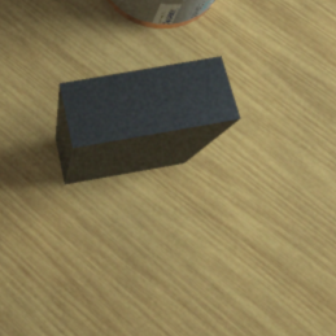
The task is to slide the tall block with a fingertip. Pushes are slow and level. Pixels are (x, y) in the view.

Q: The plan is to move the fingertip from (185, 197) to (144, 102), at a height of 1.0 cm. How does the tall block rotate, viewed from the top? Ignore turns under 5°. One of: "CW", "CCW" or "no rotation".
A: CCW

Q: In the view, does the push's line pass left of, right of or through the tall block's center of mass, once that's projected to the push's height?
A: Right of it

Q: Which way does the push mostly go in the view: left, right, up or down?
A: up
